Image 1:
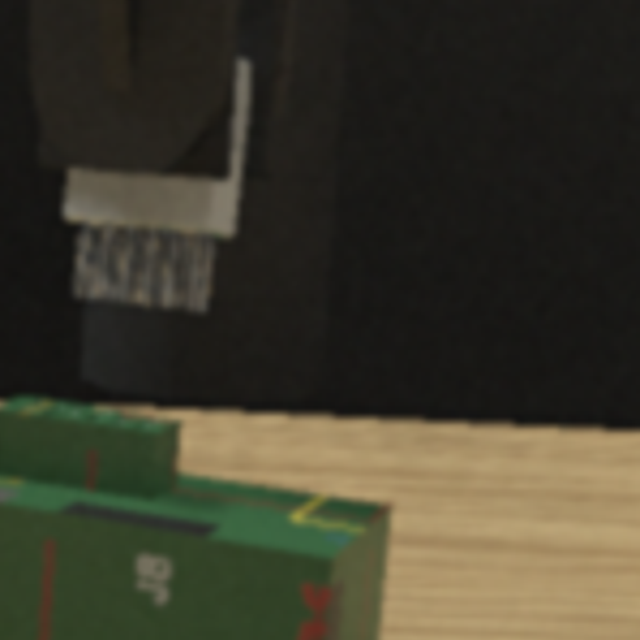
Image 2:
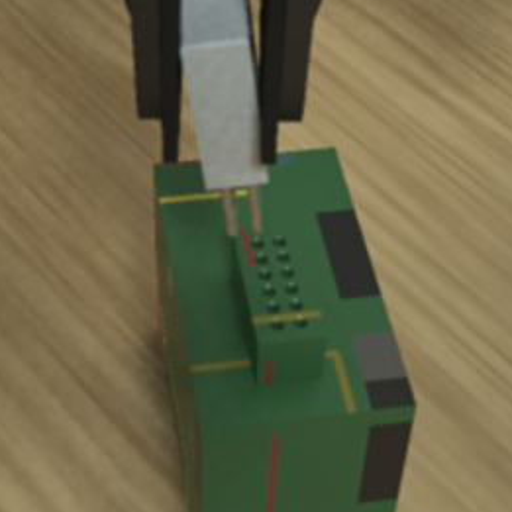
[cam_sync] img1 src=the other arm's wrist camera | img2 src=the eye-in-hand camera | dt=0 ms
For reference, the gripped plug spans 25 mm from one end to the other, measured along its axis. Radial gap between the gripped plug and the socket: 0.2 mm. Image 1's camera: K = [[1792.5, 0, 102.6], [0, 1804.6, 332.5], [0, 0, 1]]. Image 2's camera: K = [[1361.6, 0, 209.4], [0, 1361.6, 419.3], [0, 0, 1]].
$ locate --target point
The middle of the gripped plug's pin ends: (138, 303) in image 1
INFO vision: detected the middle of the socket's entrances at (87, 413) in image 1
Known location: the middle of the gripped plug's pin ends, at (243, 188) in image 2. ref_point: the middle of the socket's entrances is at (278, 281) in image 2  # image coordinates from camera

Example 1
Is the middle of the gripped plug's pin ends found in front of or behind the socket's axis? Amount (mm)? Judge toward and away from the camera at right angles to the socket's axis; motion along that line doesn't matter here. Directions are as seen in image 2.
behind, 2.5 mm
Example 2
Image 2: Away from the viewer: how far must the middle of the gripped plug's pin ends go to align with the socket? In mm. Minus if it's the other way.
-2.5
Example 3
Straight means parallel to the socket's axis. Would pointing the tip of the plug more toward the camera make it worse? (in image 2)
No
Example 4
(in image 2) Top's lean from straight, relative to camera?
2° toward the camera.
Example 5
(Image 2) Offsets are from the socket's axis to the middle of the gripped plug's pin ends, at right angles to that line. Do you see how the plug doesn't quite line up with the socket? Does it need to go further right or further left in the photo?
It needs to go further right.
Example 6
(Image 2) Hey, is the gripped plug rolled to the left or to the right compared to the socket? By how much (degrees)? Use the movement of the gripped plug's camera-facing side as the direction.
left, 7 degrees
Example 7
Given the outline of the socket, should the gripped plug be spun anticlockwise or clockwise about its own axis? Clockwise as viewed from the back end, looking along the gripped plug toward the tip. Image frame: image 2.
anticlockwise
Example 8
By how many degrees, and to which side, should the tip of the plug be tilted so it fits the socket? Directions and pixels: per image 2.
8° to the left
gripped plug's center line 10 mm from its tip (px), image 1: (150, 204)
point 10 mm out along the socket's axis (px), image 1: (93, 315)
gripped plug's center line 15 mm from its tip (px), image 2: (225, 75)
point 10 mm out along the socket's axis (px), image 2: (282, 215)
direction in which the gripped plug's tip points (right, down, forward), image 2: [0.13, 0.60, 0.79]
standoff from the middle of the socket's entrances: 11.2 mm
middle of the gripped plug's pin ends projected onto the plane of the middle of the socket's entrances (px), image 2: (240, 264)
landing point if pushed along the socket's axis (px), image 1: (131, 412)
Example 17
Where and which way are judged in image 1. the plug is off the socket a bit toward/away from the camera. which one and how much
away, 2.3 mm
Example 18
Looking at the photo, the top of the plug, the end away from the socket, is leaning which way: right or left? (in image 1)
right
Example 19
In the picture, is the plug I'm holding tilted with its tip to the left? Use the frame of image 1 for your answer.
Yes
